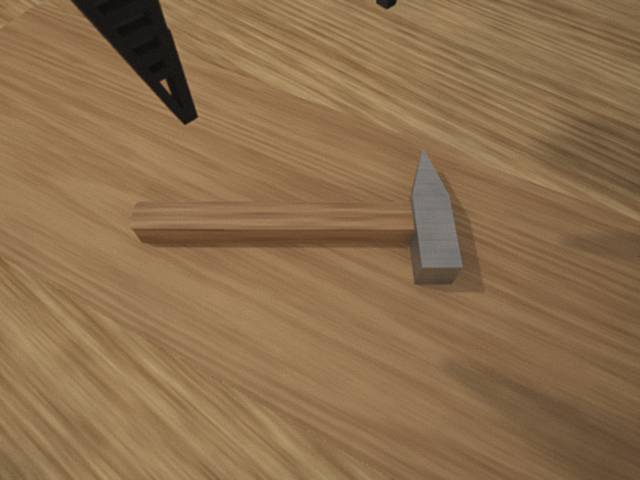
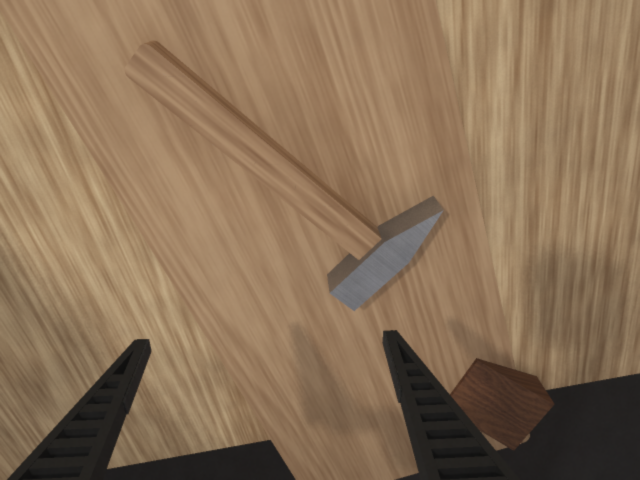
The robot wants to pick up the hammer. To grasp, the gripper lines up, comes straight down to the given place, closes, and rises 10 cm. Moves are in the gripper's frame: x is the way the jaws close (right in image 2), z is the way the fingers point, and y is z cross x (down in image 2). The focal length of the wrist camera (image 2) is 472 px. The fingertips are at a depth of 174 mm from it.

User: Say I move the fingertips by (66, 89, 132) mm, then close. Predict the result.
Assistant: The fingers miss it, and close on air.
